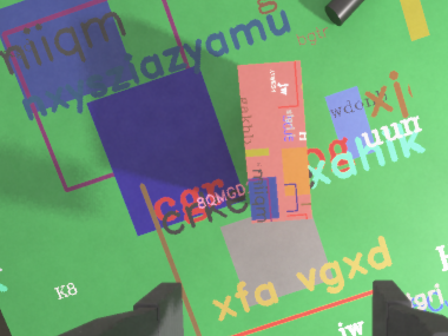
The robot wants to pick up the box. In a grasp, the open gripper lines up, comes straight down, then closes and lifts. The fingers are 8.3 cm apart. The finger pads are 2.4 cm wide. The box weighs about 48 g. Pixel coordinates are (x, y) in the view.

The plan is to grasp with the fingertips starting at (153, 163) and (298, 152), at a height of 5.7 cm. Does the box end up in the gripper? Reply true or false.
false
